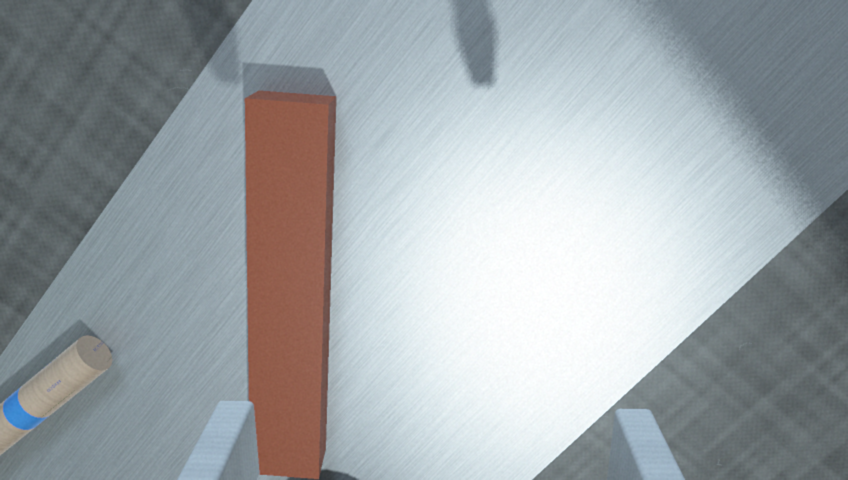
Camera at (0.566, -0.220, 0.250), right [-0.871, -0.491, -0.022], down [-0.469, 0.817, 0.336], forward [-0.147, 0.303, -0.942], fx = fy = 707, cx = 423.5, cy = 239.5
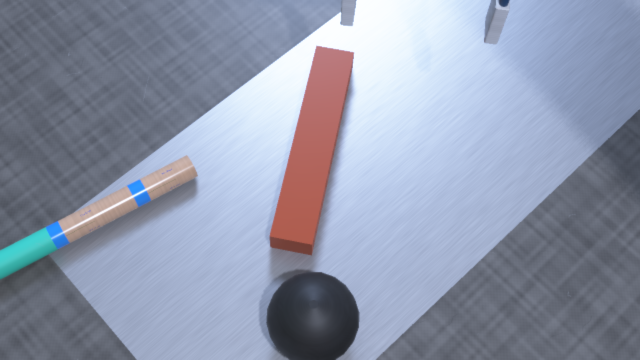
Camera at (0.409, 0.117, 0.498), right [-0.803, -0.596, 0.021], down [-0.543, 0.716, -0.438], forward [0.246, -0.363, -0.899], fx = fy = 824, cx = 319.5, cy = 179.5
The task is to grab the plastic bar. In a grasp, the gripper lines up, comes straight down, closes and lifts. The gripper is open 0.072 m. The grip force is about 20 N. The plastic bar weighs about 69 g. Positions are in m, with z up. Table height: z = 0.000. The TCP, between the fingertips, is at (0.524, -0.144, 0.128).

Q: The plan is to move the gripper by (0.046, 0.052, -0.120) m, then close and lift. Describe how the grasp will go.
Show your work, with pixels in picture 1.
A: Open fingertips: (166, 297) and (356, 300)
Their height above the table: 0.008 m
Way in: clear.
The fingers overlap it by 0.011 m from their tips.
Width at the pads: 0.027 m
Once gripped, the pads press on it head-on.
Weight: about 69 g
Center of mass: (290, 296), 0.002 m horizontally from the middle of where it's gripped
The pads can hold that.
Answer: It's held firmly, and lifts cleanly.

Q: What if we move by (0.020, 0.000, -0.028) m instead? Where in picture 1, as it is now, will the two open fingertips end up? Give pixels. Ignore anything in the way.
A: (210, 332) and (513, 337)

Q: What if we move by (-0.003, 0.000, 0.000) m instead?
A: (269, 444) and (621, 451)

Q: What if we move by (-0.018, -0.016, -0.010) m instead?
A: (376, 392) and (713, 398)

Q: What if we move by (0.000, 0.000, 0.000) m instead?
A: (256, 439) and (610, 447)

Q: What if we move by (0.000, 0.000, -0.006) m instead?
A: (264, 421) and (603, 428)

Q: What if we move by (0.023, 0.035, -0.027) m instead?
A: (142, 436) and (429, 442)
